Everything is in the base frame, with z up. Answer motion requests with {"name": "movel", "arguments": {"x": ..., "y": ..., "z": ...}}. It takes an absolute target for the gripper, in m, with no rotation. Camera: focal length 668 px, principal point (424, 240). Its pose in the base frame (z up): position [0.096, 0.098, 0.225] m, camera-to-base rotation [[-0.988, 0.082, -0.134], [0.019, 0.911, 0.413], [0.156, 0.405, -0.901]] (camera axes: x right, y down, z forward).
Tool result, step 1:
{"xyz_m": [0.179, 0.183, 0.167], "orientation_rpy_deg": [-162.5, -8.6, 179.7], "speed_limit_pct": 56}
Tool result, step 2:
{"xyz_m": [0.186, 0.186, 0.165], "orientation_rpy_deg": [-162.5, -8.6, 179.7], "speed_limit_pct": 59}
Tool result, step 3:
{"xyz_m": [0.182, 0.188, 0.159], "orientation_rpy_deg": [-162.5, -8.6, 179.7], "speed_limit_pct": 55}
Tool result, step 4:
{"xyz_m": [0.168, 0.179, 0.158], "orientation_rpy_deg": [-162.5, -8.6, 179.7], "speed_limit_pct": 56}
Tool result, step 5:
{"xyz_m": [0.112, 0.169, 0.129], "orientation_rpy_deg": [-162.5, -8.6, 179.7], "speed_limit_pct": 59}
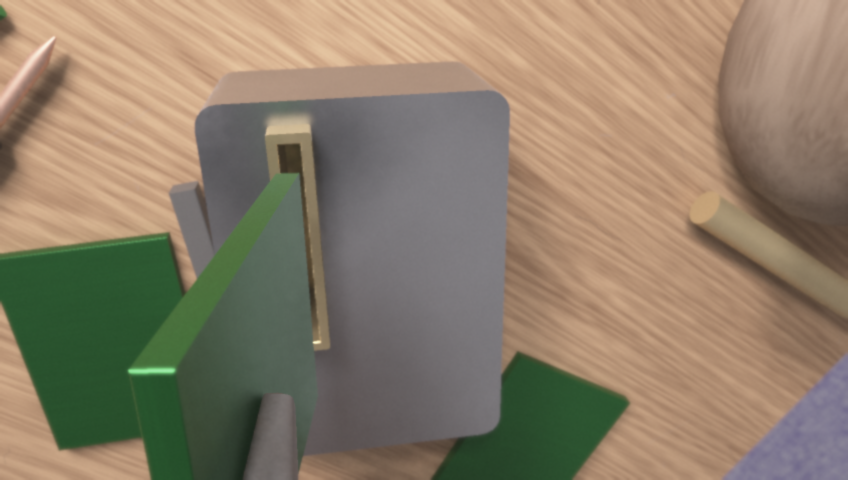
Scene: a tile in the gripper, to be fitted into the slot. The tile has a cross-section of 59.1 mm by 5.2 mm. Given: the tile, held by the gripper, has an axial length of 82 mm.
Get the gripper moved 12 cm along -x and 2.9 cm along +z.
{"name": "movel", "arguments": {"x": -0.008, "y": 0.169, "z": 0.158}}
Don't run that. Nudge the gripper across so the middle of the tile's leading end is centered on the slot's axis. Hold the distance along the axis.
{"name": "movel", "arguments": {"x": 0.112, "y": 0.169, "z": 0.129}}
